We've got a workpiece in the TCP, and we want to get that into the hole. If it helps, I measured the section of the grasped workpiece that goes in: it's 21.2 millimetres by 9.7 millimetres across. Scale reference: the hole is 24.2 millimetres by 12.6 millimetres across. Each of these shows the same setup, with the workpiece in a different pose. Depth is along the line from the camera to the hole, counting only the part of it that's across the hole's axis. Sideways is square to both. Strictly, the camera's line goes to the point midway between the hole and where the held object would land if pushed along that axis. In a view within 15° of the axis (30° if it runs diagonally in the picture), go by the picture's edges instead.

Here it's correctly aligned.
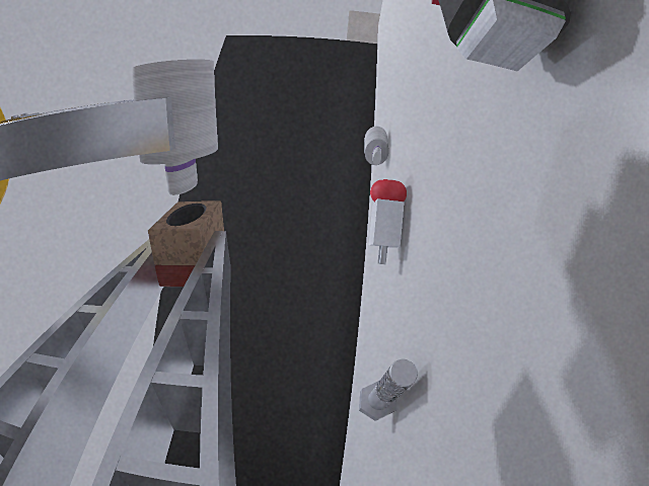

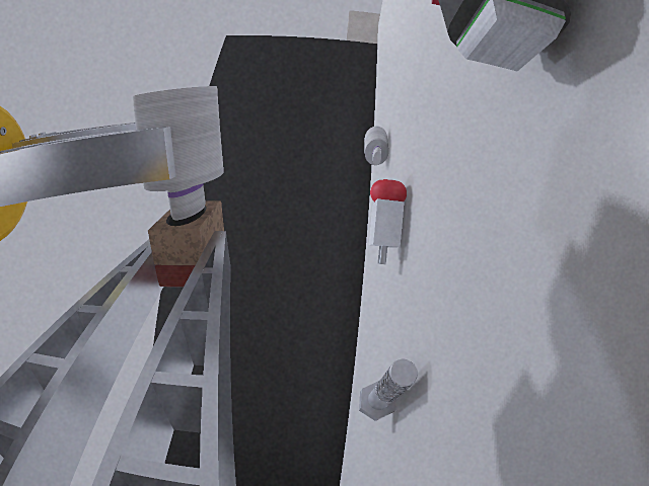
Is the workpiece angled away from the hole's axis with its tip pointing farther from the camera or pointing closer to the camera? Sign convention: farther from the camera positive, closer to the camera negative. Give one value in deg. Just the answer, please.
-2

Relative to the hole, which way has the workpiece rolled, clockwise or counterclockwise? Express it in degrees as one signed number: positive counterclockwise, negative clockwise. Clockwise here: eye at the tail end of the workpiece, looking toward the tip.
-11
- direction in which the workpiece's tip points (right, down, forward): [0.03, 0.92, 0.39]

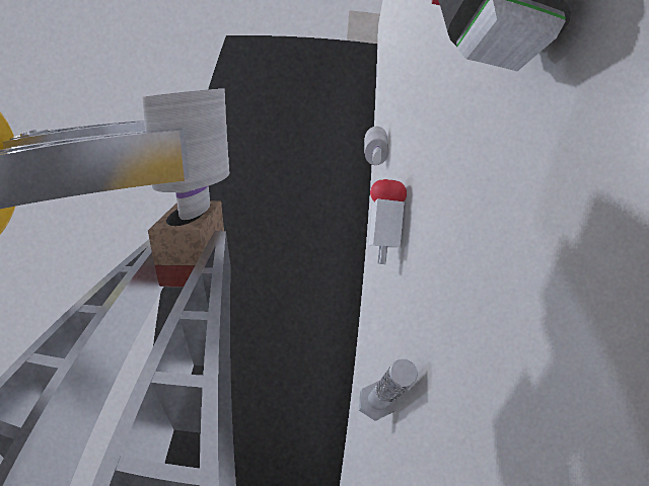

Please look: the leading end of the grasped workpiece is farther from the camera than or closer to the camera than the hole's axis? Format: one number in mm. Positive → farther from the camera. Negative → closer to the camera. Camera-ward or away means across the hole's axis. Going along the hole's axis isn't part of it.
2

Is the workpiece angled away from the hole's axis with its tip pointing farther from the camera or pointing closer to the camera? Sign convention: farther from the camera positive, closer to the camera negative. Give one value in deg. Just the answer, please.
0

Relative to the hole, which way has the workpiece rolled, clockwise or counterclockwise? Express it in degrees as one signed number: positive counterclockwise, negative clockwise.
-8
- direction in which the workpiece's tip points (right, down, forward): [0.00, 0.91, 0.41]

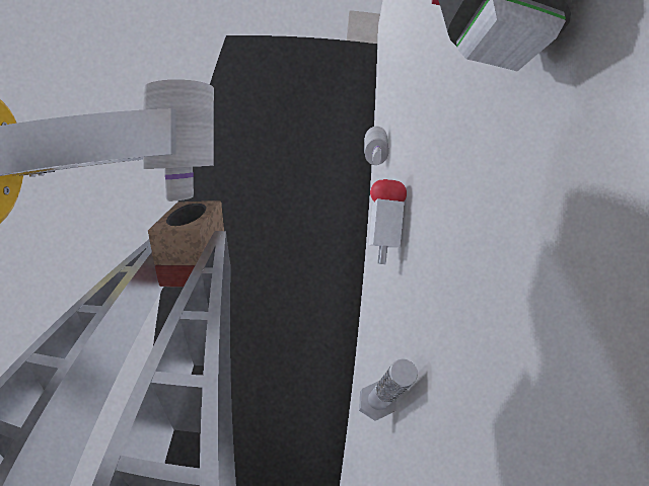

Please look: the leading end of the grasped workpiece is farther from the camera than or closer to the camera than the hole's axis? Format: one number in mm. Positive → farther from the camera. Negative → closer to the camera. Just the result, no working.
13

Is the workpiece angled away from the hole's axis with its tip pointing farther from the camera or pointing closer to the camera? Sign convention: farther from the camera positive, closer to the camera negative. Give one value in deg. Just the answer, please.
-10

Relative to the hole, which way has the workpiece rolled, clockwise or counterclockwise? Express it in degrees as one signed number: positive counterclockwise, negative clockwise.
0
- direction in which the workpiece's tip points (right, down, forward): [-0.01, 0.98, 0.22]

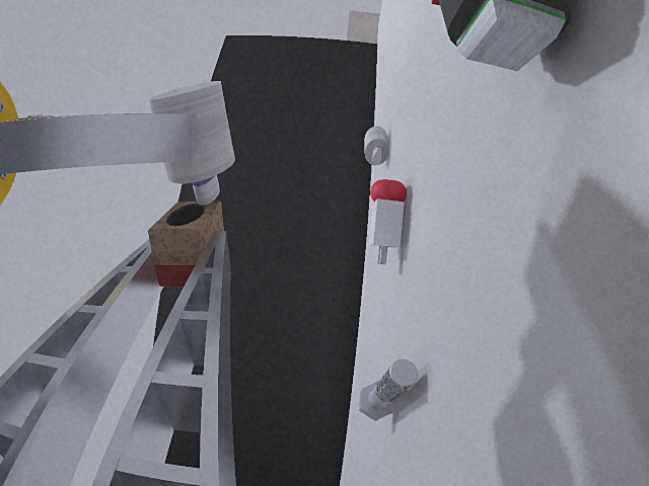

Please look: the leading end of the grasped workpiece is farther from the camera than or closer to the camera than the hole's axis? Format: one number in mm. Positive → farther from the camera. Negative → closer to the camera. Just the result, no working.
16

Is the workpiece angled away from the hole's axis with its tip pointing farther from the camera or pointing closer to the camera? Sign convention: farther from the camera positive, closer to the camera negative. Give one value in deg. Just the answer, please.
4

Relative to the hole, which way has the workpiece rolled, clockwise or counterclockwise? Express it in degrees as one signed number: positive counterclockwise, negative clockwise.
4
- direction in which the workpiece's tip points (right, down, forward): [0.10, 0.85, 0.51]

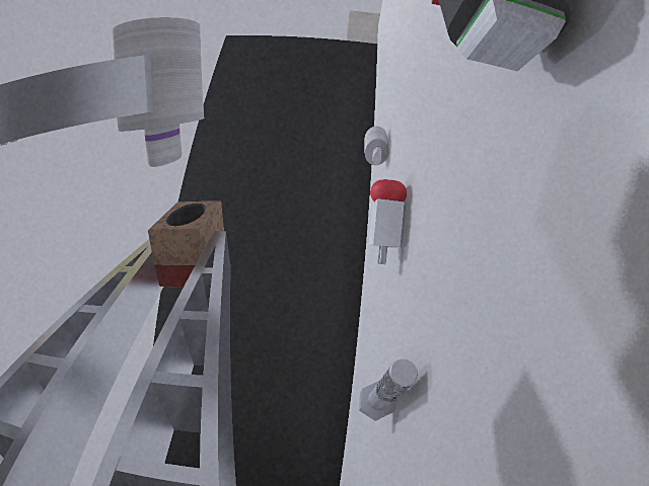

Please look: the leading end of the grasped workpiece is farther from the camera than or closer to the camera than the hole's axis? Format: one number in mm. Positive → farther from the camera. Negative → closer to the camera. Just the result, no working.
-9

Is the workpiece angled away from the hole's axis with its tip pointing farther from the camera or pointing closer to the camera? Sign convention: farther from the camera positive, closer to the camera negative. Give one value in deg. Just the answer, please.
-1

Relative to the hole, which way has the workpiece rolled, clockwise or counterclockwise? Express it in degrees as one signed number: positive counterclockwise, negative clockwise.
0
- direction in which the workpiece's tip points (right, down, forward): [0.01, 0.92, 0.40]

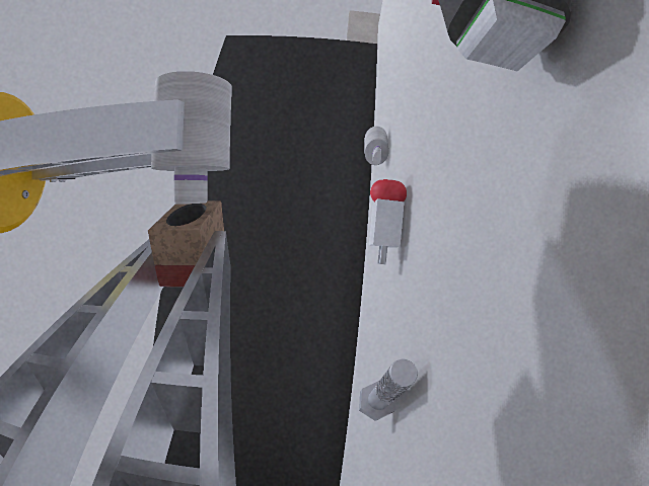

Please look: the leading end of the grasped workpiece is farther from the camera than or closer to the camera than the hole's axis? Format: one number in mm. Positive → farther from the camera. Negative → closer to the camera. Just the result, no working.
-1

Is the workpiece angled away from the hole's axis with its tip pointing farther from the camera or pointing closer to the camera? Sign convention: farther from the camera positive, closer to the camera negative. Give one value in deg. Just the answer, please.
-15

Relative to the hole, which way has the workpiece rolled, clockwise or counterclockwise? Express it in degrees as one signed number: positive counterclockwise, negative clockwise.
-7
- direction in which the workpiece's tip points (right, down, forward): [-0.01, 0.99, 0.13]
